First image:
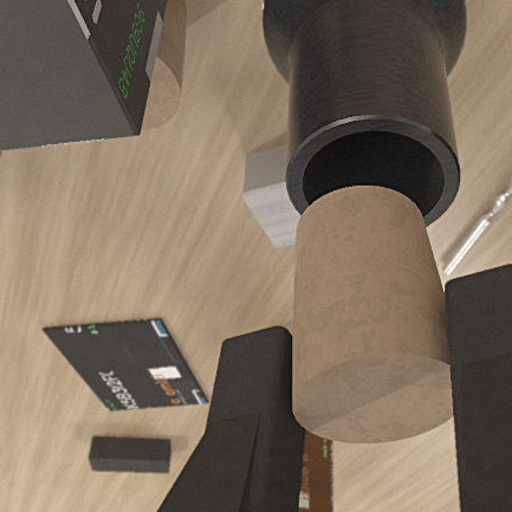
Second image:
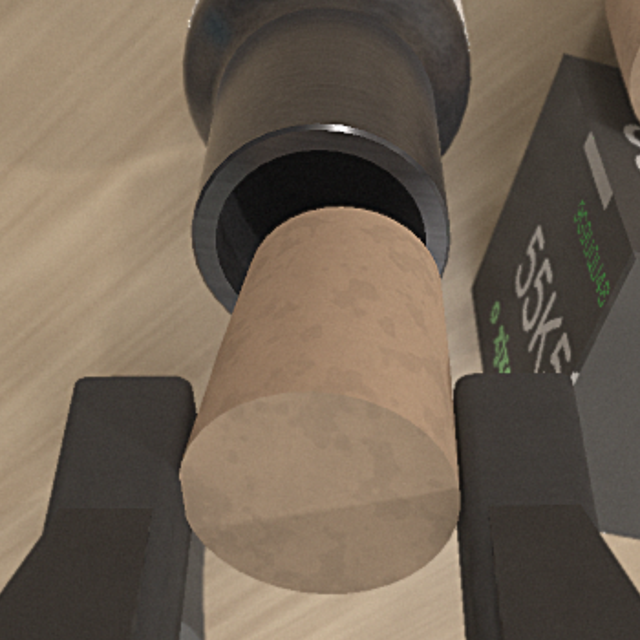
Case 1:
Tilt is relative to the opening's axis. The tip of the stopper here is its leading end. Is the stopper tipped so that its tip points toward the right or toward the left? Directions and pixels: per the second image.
Its tip points toward the right.

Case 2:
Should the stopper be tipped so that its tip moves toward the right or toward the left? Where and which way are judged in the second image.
Its tip should move toward the left.

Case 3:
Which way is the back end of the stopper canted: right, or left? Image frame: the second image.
It's canted left.

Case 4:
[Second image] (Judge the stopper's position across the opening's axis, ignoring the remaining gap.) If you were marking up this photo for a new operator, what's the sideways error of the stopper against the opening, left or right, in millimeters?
Right, 2 mm
